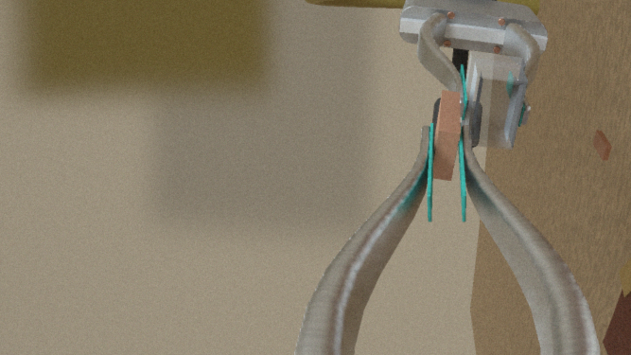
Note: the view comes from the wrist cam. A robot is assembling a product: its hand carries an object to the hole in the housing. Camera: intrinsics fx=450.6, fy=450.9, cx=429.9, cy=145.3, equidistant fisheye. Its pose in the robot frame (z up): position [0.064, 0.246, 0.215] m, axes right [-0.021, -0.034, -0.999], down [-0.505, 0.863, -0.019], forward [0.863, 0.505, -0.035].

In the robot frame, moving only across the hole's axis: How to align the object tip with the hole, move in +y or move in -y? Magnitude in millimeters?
+y, 1 mm
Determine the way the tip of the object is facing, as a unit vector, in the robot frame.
[1.00, 0.02, -0.08]
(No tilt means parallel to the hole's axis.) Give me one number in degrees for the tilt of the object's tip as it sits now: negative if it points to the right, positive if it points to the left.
-2°
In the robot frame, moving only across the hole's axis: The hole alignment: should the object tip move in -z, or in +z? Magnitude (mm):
-z, 20 mm
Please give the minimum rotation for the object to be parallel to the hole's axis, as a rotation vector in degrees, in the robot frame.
[0, -2, -1]
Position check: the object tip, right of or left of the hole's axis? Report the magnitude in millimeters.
left, 19 mm
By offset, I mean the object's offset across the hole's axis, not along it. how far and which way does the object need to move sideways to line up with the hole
19 mm right
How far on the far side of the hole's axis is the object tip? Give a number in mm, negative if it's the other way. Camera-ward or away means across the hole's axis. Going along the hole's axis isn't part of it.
-5
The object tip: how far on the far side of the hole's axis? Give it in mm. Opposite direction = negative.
-5
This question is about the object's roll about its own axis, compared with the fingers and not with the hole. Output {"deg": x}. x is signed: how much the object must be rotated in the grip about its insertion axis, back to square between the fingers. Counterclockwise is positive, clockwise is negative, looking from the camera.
{"deg": 9}
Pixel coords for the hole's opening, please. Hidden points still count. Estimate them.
(496, 114)
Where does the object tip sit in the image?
(447, 112)
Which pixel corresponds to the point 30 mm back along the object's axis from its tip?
(445, 149)
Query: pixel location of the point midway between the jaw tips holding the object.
(446, 134)
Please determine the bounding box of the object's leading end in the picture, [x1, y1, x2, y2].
[435, 89, 460, 134]
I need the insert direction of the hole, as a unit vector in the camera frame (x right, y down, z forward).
[0.02, -0.50, 0.86]
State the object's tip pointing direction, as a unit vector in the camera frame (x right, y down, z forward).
[0.06, -0.49, 0.87]
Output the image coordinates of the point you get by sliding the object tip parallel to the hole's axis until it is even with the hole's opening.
(447, 110)
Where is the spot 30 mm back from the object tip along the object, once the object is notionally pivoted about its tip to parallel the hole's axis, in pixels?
(448, 151)
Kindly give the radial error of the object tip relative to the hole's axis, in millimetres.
20 mm
